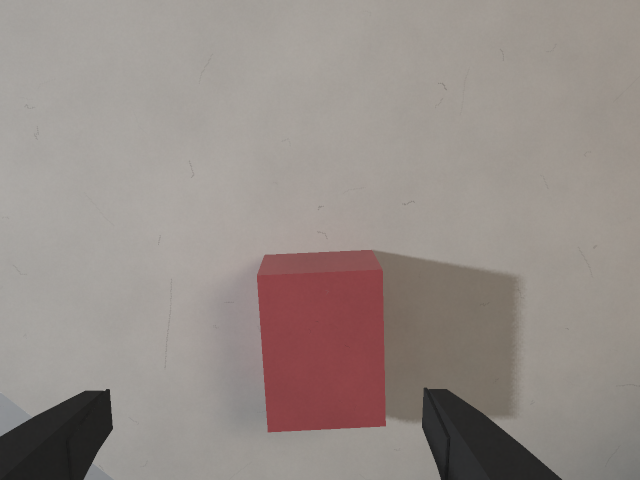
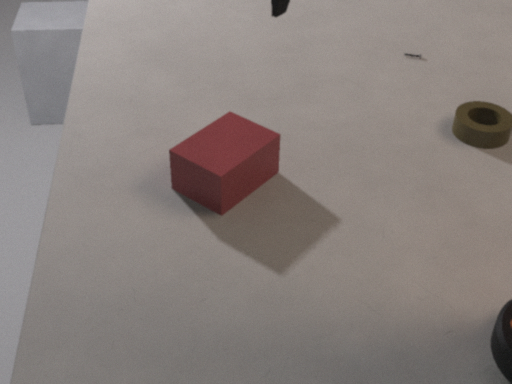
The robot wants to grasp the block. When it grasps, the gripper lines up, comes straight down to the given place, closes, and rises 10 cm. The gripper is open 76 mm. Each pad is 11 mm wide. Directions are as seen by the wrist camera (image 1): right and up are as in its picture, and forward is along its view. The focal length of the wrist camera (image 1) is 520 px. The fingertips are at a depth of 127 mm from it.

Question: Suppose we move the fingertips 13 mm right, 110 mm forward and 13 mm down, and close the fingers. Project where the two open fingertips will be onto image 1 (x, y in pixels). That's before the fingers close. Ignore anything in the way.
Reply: (236, 357) and (403, 357)

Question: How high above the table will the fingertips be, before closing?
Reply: 46 mm

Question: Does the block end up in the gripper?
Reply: No.
